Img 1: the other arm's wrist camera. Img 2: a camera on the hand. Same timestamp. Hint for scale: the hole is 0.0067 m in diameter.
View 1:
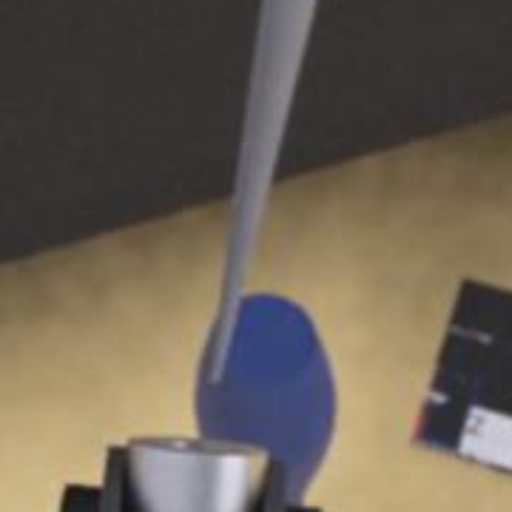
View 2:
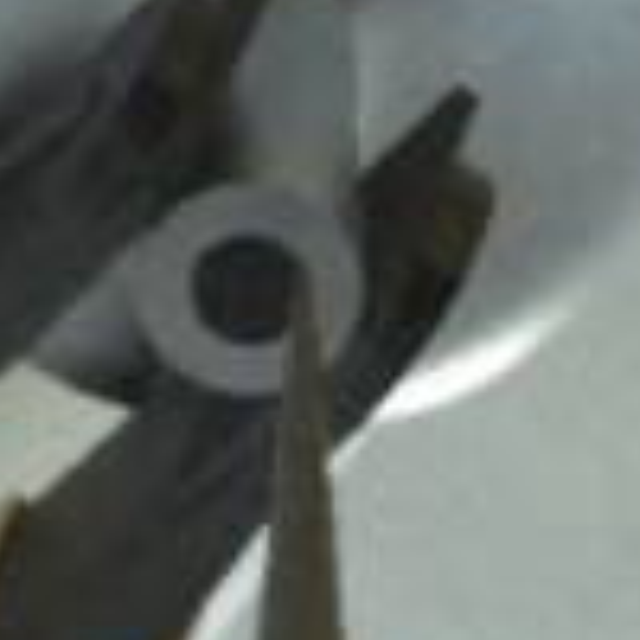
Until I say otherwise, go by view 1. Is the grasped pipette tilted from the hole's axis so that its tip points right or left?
left
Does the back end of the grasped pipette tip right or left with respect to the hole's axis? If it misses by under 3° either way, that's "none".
right
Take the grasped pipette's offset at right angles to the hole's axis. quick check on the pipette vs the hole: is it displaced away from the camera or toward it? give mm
away from the camera, 4.0 mm
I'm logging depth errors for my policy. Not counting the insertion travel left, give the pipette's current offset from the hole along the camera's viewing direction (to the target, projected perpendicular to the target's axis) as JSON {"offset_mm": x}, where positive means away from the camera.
{"offset_mm": 4.0}
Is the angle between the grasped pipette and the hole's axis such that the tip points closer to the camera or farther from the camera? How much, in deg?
farther, 9°
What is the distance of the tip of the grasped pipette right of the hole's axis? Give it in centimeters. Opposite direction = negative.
0.10
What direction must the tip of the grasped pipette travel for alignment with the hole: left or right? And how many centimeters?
left, 0.10 cm
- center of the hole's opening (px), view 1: (197, 446)
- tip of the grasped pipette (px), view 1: (213, 381)
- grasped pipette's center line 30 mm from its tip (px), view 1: (278, 55)
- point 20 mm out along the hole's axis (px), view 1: (215, 218)
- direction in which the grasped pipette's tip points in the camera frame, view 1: [-0.19, 0.98, 0.08]
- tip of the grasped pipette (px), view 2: (304, 280)
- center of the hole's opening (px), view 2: (248, 289)
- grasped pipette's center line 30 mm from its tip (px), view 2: (300, 624)
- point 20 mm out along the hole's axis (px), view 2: (240, 435)
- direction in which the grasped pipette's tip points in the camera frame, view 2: [0.05, -0.52, 0.85]
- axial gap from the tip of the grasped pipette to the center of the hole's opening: 0.54 cm
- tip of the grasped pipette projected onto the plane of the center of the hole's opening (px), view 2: (305, 244)
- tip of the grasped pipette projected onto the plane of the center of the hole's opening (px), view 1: (208, 441)
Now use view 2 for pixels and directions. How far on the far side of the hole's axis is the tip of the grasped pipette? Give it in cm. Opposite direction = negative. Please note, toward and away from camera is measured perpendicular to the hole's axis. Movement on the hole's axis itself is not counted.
-0.28
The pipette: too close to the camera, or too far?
Too close
